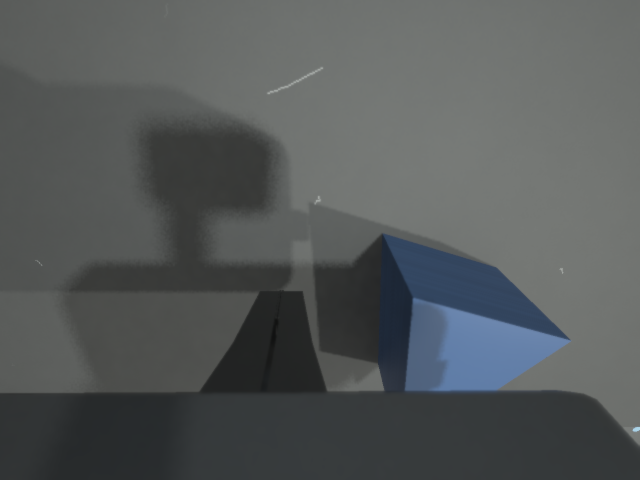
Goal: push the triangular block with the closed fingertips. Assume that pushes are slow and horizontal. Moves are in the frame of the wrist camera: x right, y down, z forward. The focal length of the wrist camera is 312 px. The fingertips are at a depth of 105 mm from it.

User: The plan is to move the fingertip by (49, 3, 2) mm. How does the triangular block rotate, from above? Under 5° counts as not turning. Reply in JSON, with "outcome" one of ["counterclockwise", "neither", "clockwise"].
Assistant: {"outcome": "clockwise"}

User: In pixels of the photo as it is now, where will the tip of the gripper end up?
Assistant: (425, 310)

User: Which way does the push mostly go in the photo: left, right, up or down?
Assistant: right

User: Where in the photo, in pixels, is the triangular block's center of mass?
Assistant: (434, 326)

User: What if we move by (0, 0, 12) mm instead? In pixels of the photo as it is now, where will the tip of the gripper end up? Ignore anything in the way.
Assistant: (286, 296)

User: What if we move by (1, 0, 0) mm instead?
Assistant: (286, 302)
